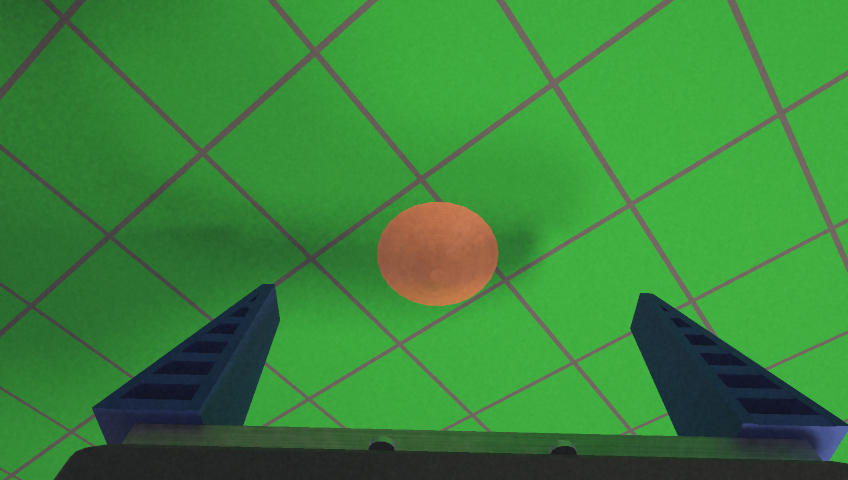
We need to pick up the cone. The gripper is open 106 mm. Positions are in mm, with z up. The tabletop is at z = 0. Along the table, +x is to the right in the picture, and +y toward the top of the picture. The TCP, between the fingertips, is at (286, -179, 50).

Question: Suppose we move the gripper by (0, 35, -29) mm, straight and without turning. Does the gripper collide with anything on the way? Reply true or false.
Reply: false
